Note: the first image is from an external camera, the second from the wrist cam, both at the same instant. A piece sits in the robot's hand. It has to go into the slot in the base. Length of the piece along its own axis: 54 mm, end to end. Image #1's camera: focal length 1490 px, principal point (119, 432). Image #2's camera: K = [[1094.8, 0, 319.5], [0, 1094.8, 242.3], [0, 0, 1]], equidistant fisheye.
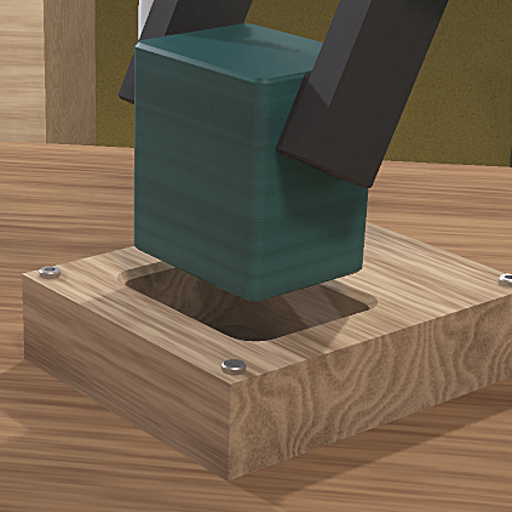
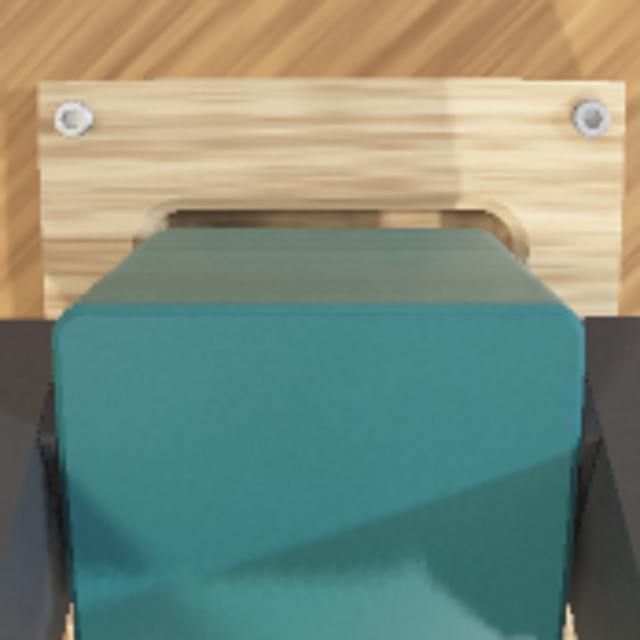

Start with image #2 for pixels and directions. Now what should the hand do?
It's lined up and straight, so guide it straight in.
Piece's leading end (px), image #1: (245, 259)
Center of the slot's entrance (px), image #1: (244, 289)
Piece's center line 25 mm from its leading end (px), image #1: (249, 165)
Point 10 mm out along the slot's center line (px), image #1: (246, 253)
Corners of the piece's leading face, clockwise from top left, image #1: (133, 247), (239, 220), (362, 271), (252, 303)
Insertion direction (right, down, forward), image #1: [0.00, 0.89, 0.45]
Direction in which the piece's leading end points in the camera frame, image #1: [0.00, 0.89, 0.46]
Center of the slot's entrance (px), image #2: (330, 355)
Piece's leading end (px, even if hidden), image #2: (321, 362)
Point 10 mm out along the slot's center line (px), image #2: (331, 373)
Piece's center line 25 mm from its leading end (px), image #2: (320, 414)
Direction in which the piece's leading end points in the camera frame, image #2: [0.01, -0.15, 0.99]
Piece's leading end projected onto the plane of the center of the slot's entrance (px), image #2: (321, 347)
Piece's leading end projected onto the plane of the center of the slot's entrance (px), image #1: (244, 291)

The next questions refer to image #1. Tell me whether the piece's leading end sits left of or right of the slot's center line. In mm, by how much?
0 mm

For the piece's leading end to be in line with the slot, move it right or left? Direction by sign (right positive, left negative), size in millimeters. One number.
0
